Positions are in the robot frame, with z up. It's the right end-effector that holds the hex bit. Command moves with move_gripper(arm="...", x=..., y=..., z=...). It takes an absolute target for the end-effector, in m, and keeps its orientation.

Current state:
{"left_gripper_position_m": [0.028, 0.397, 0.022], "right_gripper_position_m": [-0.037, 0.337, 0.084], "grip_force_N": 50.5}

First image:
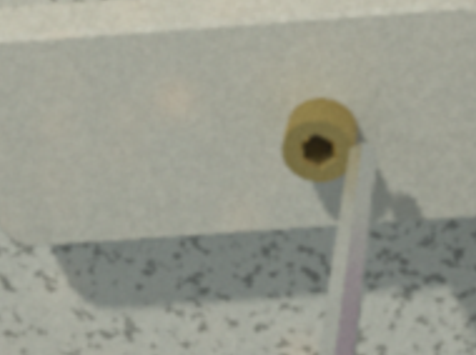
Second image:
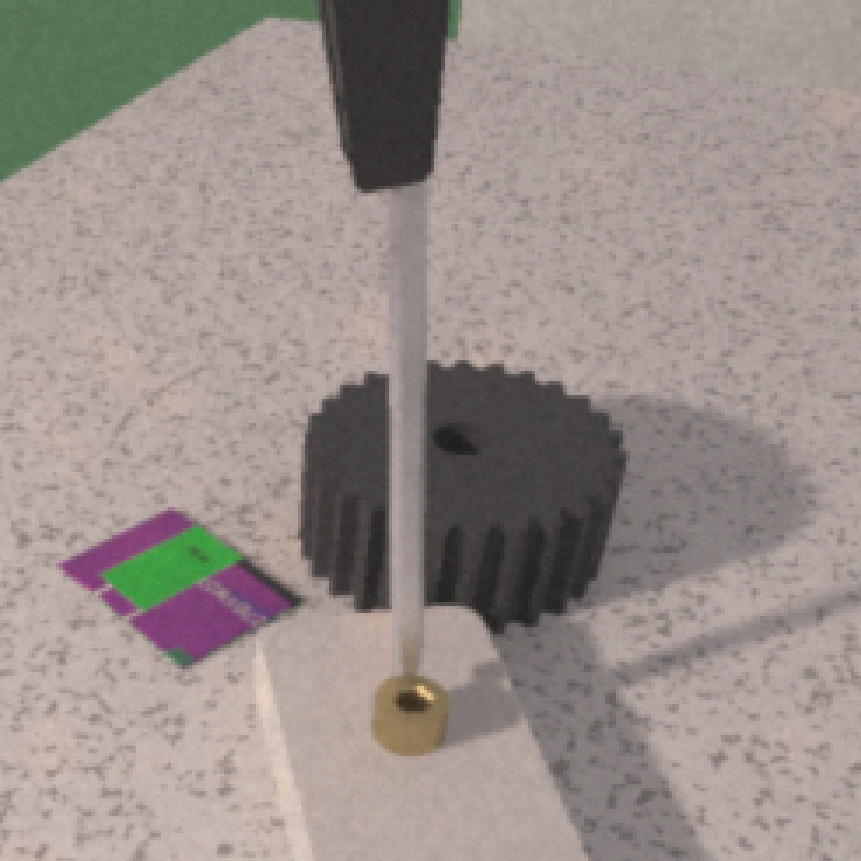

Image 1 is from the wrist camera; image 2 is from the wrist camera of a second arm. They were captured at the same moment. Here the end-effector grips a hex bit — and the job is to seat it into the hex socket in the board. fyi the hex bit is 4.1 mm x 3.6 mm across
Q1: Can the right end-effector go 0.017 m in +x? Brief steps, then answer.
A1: Now at [-0.037, 0.337, 0.084]
Move by [0.017, 0.000, 0.000]
x: -0.037 + 0.017 = -0.020
y: 0.337 + 0.000 = 0.337
z: 0.084 + 0.000 = 0.084
Answer: move_gripper(arm="right", x=-0.020, y=0.337, z=0.084)

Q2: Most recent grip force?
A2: 50.5 N

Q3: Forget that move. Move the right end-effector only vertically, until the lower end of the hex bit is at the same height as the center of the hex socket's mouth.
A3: move_gripper(arm="right", x=-0.037, y=0.337, z=0.084)
